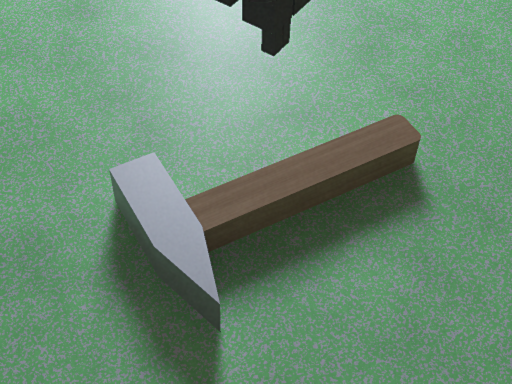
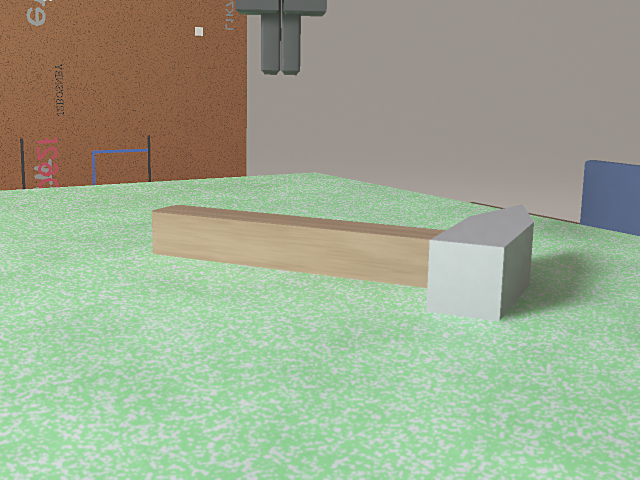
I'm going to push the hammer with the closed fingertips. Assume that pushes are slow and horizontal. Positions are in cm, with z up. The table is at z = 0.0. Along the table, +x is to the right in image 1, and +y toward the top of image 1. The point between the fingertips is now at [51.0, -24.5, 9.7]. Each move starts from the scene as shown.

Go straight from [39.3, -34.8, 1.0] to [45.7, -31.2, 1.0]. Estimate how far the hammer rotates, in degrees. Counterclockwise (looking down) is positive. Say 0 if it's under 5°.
0

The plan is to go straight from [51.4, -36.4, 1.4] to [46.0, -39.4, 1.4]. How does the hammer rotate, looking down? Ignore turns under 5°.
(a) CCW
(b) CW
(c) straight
b

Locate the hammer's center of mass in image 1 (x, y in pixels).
[178, 224]
